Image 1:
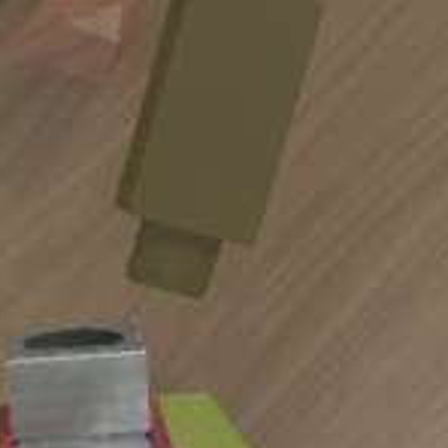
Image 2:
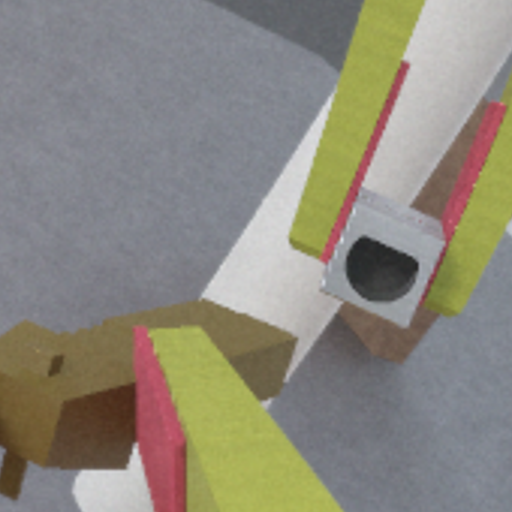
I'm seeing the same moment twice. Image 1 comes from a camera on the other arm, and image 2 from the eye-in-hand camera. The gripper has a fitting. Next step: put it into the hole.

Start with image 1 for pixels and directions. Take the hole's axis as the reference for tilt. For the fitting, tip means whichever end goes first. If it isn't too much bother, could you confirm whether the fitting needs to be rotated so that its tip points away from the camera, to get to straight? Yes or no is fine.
Yes
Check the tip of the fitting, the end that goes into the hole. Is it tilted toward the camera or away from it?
Toward the camera
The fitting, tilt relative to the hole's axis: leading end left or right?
left
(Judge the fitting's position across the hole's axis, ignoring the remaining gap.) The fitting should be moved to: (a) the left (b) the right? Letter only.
a
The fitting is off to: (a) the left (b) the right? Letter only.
b
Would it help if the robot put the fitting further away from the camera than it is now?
No
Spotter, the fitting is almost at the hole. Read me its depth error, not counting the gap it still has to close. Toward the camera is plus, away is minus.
-20.5 mm
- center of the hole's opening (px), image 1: [73, 340]
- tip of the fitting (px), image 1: [164, 287]
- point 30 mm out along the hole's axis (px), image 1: [55, 97]
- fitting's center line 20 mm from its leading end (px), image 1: [205, 146]
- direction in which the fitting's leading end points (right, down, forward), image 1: [-0.25, 0.92, 0.30]
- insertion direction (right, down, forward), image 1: [0.08, 0.94, 0.33]
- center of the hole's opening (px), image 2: [381, 266]
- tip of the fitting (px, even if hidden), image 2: [263, 340]
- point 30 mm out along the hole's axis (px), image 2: [379, 304]
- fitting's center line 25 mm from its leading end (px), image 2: [199, 358]
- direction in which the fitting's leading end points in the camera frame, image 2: [0.59, -0.18, 0.79]
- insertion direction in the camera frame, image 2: [0.30, -0.31, 0.90]
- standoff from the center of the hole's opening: 2.0 mm
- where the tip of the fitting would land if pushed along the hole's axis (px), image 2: [264, 337]
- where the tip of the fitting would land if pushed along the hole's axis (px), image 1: [165, 301]
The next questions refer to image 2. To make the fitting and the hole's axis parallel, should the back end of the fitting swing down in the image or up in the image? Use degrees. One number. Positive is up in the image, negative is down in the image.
-5
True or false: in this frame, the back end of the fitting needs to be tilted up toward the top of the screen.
False
